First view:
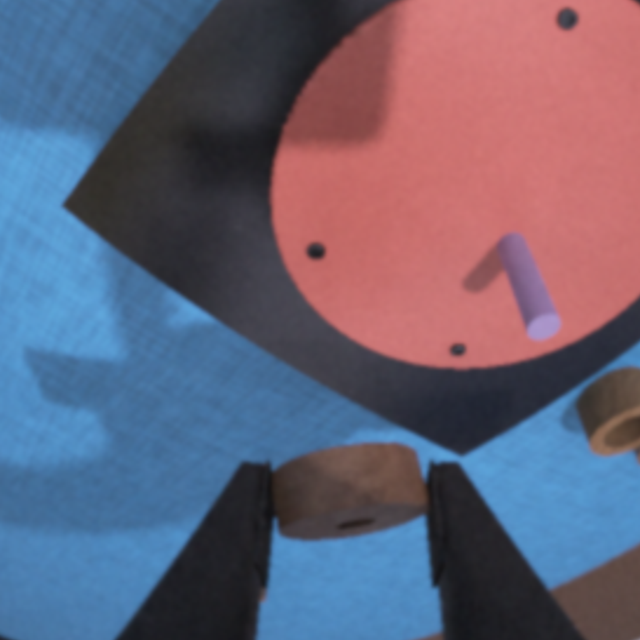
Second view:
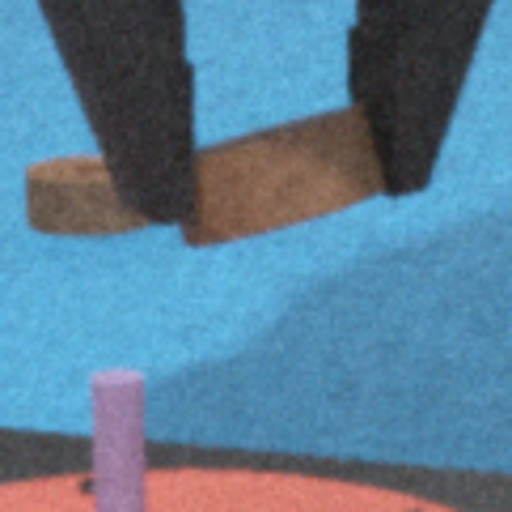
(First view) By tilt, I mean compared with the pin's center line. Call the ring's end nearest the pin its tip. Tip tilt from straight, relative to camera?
15° toward the camera.
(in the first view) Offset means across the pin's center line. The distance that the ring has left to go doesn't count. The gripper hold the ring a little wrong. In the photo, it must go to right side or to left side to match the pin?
Right side
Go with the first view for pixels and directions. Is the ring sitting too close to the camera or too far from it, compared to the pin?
Too far
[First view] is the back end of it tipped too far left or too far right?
right
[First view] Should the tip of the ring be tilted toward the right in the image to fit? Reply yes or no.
yes
